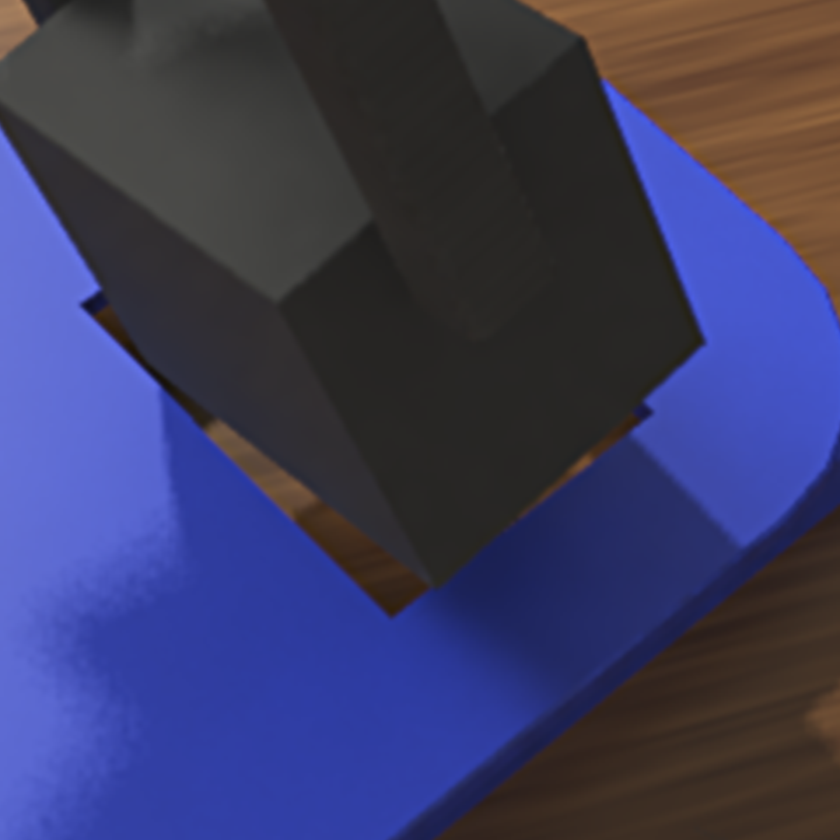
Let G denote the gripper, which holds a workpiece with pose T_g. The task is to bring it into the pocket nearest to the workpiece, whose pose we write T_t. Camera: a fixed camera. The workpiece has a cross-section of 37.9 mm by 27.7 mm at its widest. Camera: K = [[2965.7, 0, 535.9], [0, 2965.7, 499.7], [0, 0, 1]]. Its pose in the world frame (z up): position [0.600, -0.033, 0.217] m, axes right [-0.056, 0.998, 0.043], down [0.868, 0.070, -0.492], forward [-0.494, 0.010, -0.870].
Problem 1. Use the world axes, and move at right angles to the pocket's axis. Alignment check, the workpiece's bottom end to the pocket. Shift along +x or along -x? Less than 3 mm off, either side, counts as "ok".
-x
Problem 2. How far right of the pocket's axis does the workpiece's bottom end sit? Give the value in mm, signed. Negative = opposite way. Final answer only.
4.1
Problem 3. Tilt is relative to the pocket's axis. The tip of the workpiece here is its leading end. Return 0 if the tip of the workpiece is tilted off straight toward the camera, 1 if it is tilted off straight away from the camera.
0
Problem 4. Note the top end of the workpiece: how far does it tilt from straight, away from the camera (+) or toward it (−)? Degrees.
10°
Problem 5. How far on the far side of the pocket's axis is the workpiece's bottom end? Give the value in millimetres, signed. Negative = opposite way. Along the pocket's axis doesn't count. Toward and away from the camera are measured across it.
-6.1
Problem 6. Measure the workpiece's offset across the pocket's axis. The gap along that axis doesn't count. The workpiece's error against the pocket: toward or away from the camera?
Toward
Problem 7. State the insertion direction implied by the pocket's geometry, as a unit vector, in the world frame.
[0.00, 0.00, -1.00]
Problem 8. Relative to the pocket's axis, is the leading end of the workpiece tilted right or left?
right
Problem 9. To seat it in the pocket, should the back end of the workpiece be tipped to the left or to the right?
right
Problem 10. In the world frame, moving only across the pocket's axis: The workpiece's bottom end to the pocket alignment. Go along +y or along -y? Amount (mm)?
4.6 mm -y
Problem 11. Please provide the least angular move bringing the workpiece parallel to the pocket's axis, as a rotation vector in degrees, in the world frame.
[-20, 8, 0]
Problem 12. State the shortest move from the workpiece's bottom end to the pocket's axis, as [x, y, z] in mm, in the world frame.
[-5.7, -4.6, 0.0]
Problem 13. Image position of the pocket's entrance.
[365, 358]
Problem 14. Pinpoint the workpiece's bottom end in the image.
[417, 354]
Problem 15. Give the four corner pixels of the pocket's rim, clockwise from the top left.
[78, 304], [341, 120], [655, 412], [390, 620]
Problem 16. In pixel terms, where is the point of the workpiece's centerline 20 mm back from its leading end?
[326, 179]
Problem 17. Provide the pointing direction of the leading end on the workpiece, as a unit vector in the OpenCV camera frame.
[0.30, 0.59, 0.75]
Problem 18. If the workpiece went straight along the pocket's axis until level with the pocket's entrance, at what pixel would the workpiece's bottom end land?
[416, 422]
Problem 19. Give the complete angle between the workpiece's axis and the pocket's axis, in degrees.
22
